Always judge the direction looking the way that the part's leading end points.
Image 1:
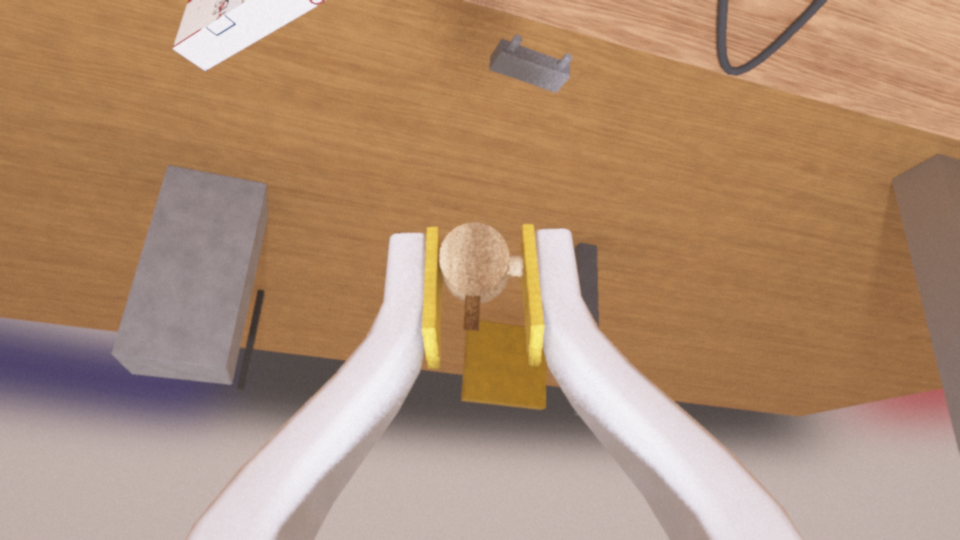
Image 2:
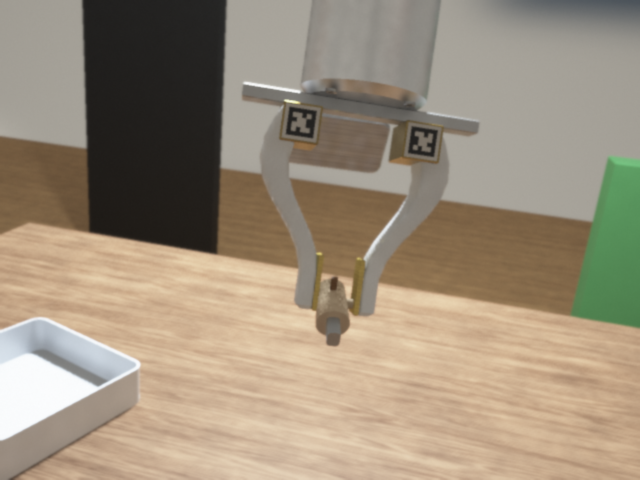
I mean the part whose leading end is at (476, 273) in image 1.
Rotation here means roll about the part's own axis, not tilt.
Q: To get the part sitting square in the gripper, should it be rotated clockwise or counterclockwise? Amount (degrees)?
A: 5° counterclockwise
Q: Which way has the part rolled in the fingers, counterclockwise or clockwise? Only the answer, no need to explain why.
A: Clockwise
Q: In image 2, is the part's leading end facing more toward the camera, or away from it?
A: Toward
